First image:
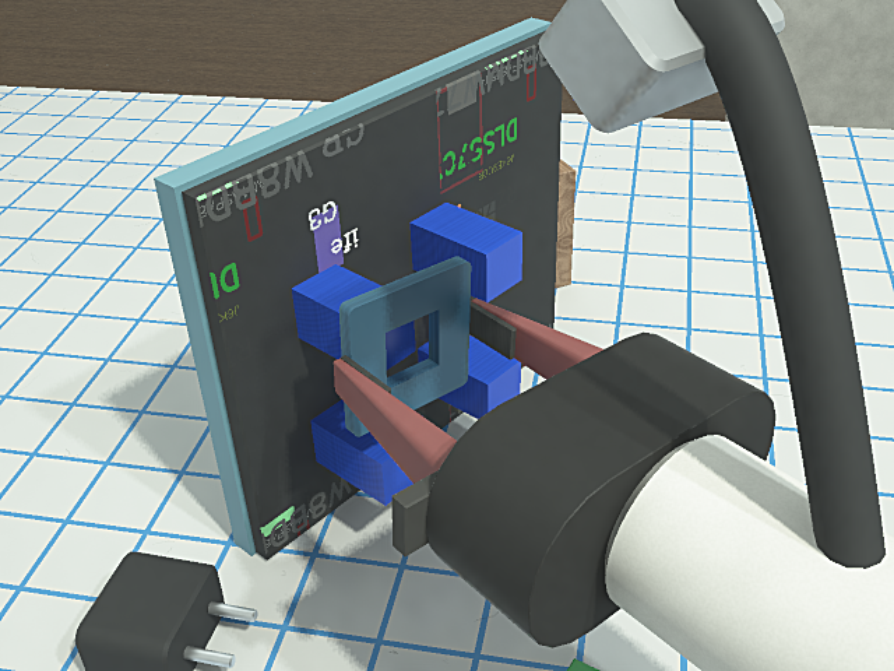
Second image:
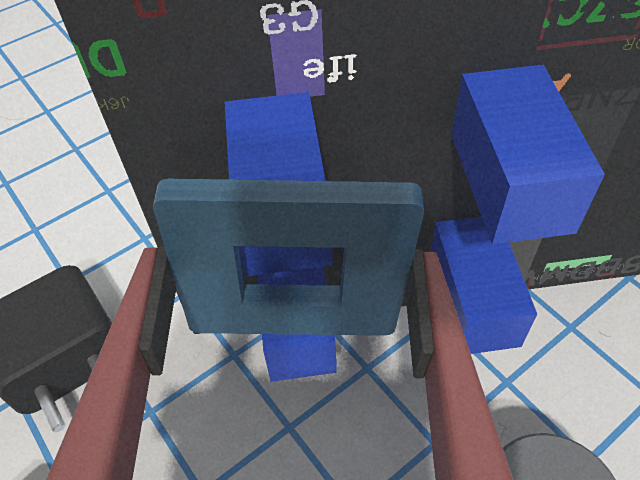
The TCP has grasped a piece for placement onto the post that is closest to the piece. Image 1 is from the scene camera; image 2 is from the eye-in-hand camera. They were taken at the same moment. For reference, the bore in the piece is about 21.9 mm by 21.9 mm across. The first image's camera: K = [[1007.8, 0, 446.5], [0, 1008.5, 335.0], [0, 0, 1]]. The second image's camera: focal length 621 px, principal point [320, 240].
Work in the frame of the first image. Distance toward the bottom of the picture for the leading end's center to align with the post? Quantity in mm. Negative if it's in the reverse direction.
0.7
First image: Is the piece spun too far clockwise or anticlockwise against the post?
clockwise
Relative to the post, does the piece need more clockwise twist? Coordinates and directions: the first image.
No.
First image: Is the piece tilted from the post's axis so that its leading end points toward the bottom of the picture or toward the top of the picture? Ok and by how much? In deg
Up, 5 degrees
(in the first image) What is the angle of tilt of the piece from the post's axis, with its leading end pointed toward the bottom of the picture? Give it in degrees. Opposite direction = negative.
-5
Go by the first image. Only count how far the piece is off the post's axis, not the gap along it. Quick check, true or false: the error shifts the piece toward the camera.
False
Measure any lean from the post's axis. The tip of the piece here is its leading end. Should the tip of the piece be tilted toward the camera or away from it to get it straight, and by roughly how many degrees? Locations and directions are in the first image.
Toward the camera, 5°
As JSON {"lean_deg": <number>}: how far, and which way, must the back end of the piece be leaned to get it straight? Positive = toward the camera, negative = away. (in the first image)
{"lean_deg": -5}
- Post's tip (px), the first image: [393, 339]
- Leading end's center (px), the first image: [402, 342]
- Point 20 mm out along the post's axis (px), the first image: [438, 363]
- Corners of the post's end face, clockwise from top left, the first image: [368, 328], [412, 300], [415, 350], [373, 379]
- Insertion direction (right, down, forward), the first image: [-0.75, -0.37, 0.56]
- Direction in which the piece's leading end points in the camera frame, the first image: [-0.65, -0.42, 0.63]
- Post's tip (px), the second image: [285, 244]
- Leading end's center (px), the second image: [291, 256]
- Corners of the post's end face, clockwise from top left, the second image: [231, 221], [330, 208], [332, 265], [245, 276]
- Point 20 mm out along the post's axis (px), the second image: [295, 325]
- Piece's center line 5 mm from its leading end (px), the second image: [290, 276]
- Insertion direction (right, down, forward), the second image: [-0.13, -0.79, 0.60]
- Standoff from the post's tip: 3.4 mm
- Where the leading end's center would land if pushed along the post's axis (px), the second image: [290, 244]
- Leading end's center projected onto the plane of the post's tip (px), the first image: [395, 338]
